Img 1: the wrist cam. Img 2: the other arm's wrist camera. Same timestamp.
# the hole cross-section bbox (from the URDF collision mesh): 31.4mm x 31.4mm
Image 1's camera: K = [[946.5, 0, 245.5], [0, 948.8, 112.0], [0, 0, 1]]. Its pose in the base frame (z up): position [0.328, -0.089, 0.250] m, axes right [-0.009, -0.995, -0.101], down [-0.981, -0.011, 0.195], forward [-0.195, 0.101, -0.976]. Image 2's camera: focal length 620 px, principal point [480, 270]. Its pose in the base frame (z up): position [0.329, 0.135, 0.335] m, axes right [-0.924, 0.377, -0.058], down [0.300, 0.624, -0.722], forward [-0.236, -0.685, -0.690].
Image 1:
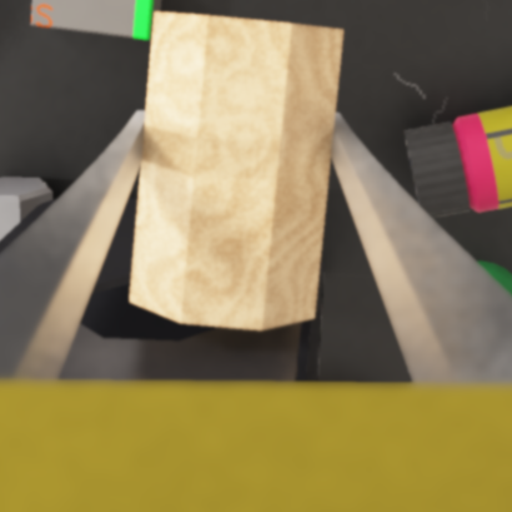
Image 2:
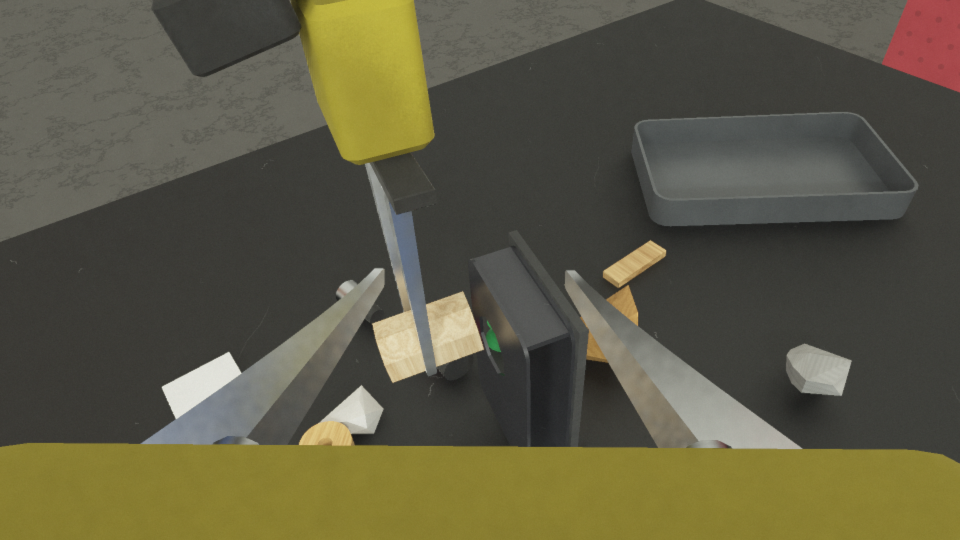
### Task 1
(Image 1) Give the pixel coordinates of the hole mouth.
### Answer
[158, 303]
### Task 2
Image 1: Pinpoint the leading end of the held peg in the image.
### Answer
[222, 299]
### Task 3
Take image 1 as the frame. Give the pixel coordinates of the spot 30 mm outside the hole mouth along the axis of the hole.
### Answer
[154, 144]
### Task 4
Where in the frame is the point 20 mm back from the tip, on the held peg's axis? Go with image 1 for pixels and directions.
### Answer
[233, 185]
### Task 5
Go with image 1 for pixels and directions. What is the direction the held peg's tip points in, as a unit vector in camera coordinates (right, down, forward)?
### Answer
[-0.09, 0.99, 0.08]
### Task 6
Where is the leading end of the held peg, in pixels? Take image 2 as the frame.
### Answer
[472, 320]
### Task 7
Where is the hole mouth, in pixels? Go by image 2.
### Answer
[491, 345]
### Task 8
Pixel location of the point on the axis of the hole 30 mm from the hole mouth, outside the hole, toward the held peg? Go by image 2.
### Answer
[436, 365]
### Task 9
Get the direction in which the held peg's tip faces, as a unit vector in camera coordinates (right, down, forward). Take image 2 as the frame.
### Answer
[0.94, -0.33, 0.08]
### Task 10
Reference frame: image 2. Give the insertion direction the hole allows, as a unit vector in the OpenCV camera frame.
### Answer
[0.92, -0.30, 0.24]
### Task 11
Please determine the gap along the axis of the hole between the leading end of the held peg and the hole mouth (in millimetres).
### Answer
5
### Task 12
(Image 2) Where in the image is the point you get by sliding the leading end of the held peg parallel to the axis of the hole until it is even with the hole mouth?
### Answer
[481, 317]
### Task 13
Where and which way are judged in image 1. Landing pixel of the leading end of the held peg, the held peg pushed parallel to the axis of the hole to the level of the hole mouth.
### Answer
[223, 323]
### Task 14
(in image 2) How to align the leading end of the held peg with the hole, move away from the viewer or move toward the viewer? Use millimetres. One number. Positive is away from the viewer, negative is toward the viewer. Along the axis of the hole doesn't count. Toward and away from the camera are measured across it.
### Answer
-2
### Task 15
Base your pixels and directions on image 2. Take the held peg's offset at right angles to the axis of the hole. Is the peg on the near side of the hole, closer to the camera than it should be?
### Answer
No
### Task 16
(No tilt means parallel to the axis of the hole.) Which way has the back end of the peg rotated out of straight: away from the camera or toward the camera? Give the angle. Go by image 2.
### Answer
Away from the camera, 9°
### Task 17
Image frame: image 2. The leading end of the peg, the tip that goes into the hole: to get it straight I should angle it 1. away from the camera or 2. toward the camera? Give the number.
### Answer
1
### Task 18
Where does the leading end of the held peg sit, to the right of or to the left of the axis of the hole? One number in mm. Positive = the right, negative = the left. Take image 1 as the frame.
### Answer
11
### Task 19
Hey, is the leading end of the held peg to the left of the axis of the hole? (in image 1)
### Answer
No
